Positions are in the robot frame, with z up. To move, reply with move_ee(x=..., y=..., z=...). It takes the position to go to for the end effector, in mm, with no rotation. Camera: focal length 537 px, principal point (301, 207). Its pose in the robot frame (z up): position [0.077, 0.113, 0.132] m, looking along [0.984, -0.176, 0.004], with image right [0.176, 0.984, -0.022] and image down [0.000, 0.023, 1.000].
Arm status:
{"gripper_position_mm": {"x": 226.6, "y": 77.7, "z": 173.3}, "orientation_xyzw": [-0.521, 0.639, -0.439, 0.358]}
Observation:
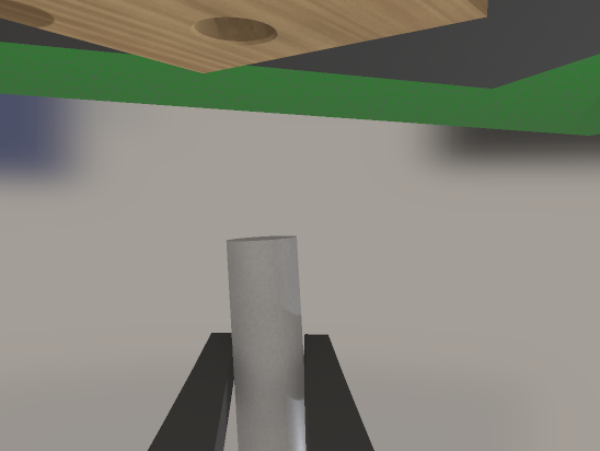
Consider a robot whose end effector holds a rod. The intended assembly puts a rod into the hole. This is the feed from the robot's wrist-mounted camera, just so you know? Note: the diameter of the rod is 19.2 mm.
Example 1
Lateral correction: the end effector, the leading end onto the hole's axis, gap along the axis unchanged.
move_ee(x=209.8, y=74.1, z=173.3)

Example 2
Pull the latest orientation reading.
[-0.521, 0.639, -0.439, 0.358]

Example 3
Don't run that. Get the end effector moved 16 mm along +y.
move_ee(x=226.6, y=93.7, z=173.3)
